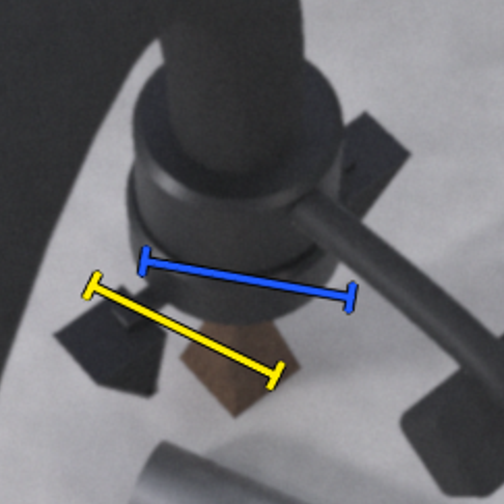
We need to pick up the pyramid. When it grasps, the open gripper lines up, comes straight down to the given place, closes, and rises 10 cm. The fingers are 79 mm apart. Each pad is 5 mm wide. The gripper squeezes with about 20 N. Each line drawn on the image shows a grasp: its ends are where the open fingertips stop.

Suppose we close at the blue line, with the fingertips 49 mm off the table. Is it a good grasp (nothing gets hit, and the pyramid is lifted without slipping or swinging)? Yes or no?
No
